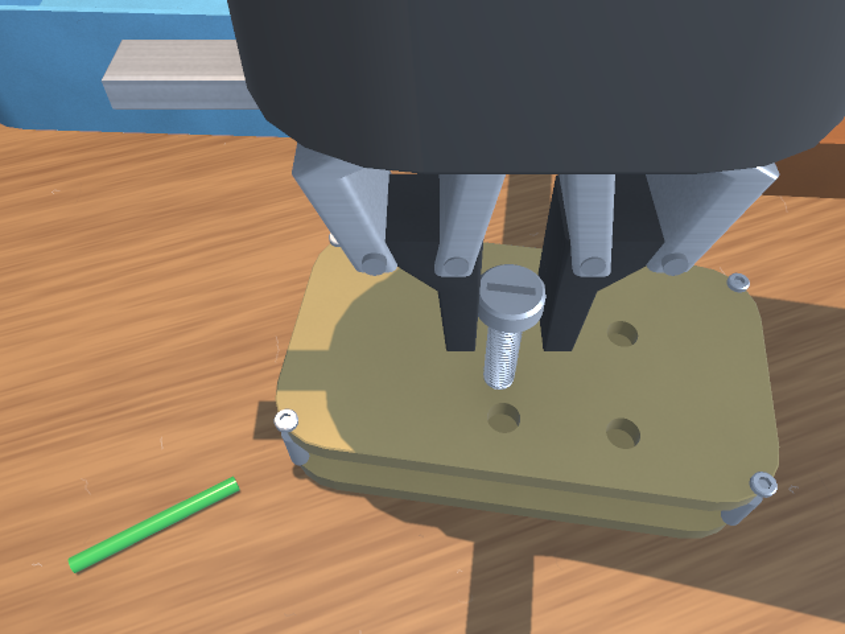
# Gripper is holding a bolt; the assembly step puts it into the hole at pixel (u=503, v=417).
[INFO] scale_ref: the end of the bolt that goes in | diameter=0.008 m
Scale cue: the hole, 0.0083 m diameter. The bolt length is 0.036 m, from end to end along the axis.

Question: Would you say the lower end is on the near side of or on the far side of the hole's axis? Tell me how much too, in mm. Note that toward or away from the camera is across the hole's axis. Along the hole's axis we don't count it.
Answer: Far side, 10.0 mm
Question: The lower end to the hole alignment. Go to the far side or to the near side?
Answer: Near side
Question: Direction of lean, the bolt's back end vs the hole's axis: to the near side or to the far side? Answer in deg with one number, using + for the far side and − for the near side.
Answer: 1
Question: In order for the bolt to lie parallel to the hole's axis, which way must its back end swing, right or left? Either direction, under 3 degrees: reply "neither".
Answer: neither
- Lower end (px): [498, 376]
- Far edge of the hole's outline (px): [506, 403]
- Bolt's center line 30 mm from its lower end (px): [508, 306]
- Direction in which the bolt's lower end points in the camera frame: [0.00, 0.59, 0.81]
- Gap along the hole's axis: 2.4 mm
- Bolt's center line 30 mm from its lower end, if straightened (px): [509, 309]
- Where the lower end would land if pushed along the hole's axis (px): [497, 381]
